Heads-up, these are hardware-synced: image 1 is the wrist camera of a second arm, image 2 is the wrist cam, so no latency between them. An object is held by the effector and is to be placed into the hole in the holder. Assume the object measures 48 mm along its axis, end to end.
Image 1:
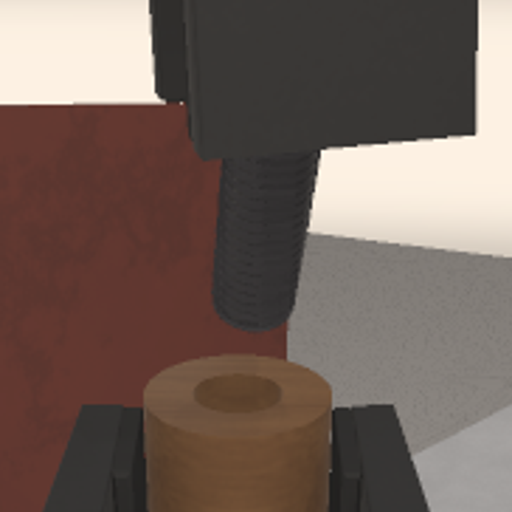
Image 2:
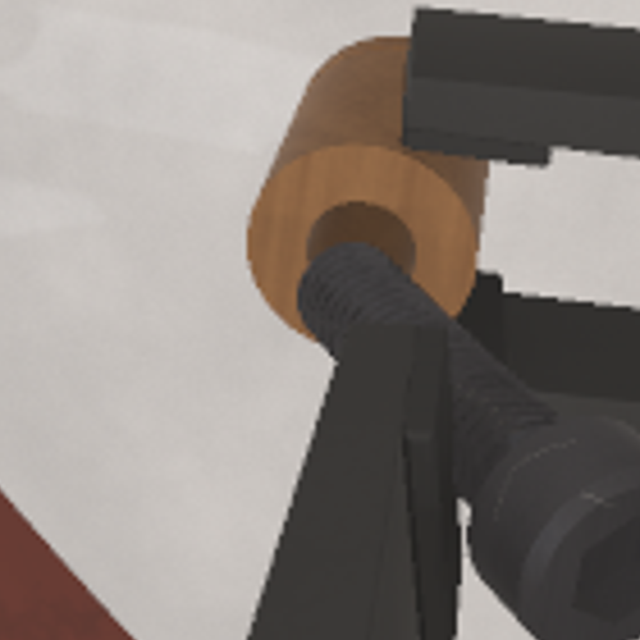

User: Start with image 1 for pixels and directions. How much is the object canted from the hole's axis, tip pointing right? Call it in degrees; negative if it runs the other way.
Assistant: -4.2
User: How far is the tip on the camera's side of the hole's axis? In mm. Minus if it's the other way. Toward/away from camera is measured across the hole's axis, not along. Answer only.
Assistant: 0
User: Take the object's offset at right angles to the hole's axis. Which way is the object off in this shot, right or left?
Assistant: It's off to the right.
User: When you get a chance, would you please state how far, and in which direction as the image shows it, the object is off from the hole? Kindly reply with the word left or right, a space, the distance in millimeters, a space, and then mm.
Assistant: right 2 mm
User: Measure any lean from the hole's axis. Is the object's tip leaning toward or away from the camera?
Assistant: It's leaning away from the camera.
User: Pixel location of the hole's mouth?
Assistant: (237, 392)
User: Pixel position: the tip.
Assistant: (253, 300)
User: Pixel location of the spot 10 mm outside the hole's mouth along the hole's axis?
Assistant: (237, 314)
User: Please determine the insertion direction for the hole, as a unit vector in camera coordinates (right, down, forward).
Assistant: [0.00, 0.97, 0.23]
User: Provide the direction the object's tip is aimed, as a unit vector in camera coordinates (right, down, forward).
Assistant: [-0.07, 0.73, 0.68]
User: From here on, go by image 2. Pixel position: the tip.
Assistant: (344, 289)
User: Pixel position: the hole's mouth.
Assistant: (361, 252)
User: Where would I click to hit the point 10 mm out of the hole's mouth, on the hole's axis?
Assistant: (348, 299)
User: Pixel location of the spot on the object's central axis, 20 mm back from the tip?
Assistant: (442, 390)
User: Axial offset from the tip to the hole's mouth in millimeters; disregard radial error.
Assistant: 12 mm
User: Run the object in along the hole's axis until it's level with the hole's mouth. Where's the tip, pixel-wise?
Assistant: (359, 235)
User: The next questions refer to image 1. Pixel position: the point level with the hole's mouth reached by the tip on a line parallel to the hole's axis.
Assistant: (252, 391)
